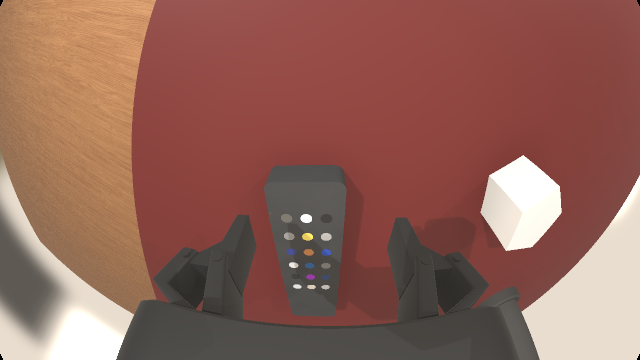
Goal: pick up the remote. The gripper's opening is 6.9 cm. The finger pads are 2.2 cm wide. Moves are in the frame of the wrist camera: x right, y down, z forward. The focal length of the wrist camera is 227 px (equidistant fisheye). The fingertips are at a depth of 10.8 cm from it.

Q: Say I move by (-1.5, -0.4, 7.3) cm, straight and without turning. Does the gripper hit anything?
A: Yes

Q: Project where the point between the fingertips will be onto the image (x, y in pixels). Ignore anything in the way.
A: (302, 208)

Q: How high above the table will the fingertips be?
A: -2.1 cm

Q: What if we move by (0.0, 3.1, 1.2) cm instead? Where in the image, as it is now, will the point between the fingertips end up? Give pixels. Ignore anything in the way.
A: (321, 282)

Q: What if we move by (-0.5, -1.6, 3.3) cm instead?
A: (314, 197)
